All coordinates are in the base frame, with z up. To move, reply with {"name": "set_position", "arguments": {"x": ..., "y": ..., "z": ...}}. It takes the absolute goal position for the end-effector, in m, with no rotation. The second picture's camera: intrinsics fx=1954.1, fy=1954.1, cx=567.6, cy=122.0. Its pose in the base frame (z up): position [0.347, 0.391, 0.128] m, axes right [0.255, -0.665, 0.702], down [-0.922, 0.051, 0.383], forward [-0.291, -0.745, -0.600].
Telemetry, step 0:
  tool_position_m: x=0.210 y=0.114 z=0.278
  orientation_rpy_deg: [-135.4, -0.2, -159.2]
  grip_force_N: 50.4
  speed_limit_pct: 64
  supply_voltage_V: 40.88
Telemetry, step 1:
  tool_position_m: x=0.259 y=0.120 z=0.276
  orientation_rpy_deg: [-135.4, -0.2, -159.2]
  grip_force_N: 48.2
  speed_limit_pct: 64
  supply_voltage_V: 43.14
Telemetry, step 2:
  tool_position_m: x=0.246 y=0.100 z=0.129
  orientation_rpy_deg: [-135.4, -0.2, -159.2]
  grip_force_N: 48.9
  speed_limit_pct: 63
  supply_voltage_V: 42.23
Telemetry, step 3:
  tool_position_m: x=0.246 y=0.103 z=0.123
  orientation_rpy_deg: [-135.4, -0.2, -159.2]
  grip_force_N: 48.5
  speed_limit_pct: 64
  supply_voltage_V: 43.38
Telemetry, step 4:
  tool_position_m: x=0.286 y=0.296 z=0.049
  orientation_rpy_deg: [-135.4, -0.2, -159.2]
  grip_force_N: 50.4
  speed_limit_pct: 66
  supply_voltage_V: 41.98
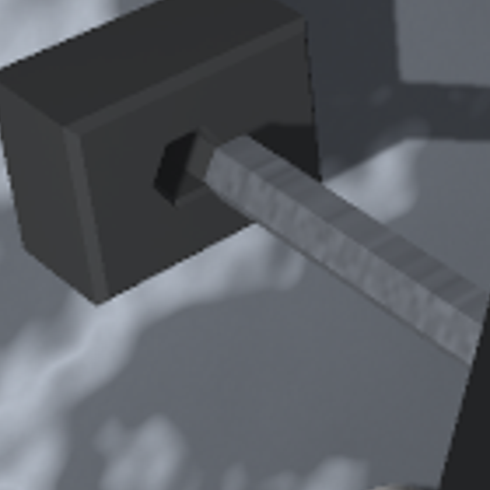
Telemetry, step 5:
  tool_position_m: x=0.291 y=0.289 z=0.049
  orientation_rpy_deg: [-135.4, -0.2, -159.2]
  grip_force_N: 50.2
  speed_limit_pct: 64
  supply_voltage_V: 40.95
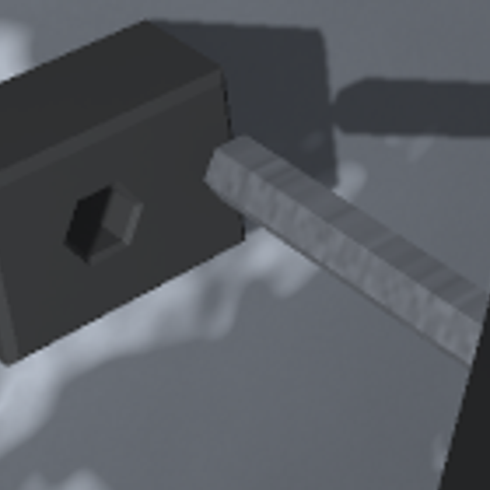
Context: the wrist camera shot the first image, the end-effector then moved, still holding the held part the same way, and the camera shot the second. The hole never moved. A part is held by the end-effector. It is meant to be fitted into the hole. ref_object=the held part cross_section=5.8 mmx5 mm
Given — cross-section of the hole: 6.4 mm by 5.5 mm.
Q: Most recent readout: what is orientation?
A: [-135.4, -0.2, -159.2]
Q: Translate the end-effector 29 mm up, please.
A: {"name": "set_position", "arguments": {"x": 0.291, "y": 0.289, "z": 0.078}}
